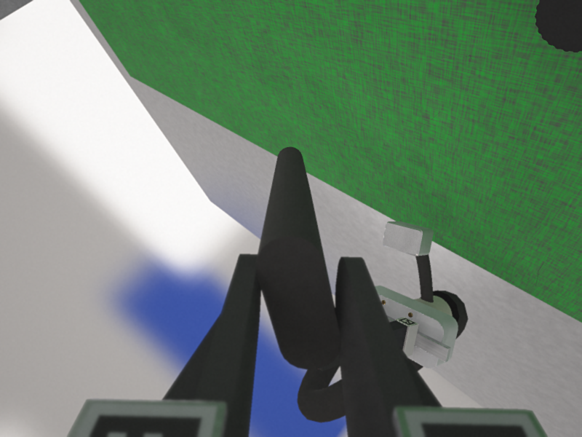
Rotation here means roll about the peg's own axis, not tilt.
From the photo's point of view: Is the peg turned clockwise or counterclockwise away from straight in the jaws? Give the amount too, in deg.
16 deg counterclockwise
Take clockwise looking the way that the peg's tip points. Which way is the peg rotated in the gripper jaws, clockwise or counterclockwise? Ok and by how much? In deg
16 deg counterclockwise
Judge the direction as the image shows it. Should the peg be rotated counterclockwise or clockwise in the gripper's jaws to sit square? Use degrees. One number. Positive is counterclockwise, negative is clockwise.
-16
